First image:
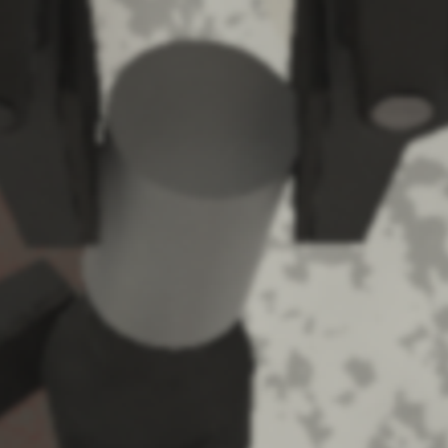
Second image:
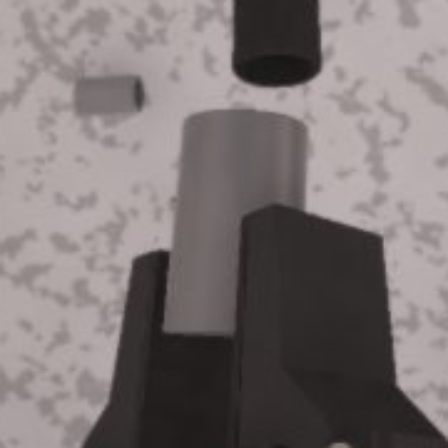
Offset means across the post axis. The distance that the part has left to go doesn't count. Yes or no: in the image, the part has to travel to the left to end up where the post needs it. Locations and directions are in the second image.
No
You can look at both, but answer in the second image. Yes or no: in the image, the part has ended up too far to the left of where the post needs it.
Yes
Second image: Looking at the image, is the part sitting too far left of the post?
Yes
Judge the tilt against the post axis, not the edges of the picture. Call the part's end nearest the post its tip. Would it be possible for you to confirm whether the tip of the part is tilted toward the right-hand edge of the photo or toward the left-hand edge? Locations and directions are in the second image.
It is tilted toward the right-hand edge.
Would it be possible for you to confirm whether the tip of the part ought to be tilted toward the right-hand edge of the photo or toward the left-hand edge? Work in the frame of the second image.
It ought to be tilted toward the left-hand edge.
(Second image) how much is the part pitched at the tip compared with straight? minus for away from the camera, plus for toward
+8°
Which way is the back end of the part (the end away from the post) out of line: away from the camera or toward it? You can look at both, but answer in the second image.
Away from the camera
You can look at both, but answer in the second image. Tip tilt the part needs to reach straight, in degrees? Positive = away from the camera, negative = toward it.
+8°
